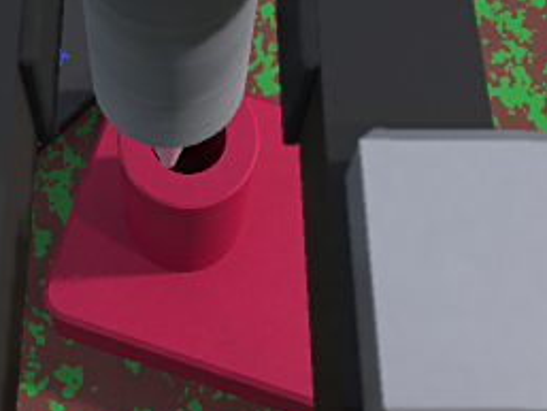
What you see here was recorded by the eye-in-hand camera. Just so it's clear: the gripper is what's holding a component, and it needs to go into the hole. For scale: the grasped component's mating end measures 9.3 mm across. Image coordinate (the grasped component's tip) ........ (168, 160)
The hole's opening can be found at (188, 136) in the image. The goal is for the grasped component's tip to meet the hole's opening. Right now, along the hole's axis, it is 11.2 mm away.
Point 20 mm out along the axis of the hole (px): (191, 83)
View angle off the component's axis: 20°
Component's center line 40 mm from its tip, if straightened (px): (170, 34)
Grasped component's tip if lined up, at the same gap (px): (190, 107)
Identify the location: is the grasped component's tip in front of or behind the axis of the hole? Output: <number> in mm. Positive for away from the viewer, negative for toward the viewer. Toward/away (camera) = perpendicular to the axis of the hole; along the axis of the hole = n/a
-7.1
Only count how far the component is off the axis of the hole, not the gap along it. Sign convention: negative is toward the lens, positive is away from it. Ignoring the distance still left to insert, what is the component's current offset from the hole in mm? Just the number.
-7.1
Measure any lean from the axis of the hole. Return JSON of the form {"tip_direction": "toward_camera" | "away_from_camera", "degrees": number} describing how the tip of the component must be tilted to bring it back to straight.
{"tip_direction": "away_from_camera", "degrees": 2}
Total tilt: 2°
